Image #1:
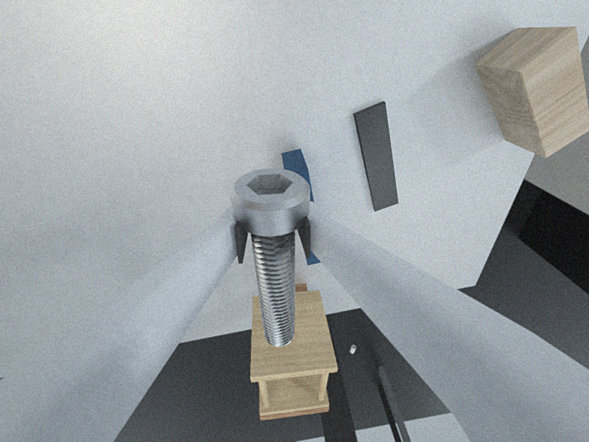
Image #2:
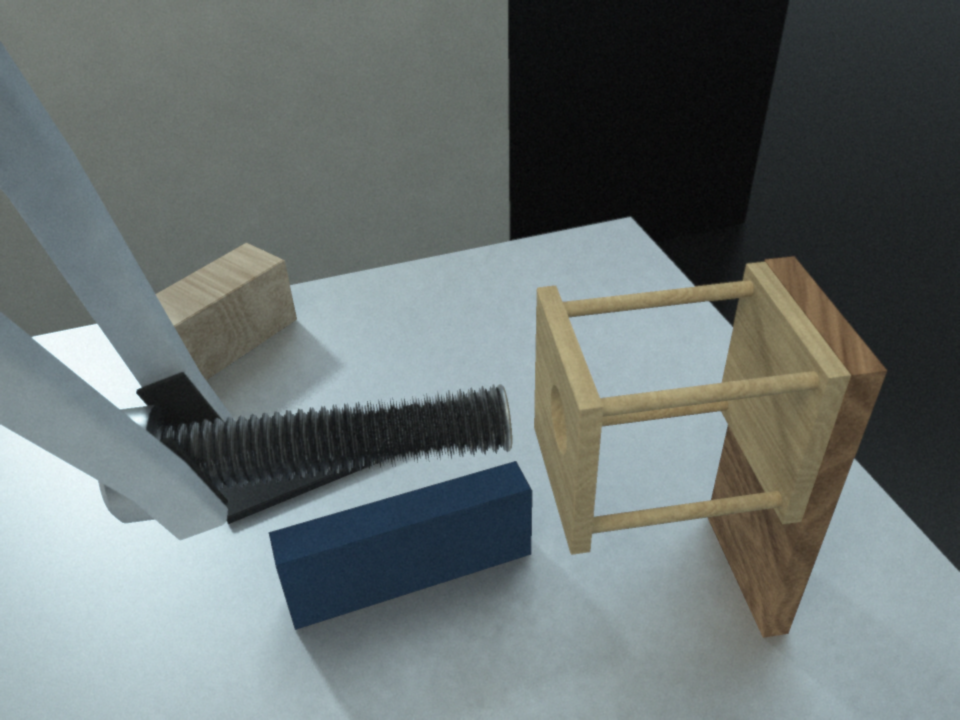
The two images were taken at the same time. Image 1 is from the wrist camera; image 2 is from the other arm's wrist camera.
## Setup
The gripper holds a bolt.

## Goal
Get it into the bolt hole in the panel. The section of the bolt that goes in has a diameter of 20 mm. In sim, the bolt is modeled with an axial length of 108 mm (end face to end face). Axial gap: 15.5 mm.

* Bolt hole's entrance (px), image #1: (281, 336)
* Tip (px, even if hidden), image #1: (279, 332)
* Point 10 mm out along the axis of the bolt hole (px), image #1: (281, 329)
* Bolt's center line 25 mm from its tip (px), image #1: (278, 309)
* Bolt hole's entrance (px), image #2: (558, 419)
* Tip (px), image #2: (506, 417)
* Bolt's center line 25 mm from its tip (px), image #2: (419, 428)
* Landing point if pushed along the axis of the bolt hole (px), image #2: (560, 410)
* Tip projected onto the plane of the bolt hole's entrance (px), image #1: (280, 344)
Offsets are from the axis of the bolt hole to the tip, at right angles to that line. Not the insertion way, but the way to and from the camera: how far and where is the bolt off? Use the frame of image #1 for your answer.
5 mm too close to the camera
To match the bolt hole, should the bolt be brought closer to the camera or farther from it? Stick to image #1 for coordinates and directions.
Farther
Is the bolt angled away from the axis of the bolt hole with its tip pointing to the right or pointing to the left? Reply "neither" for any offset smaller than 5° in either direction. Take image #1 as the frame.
neither
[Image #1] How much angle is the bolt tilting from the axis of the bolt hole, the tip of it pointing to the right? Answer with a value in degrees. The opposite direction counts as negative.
-0.2
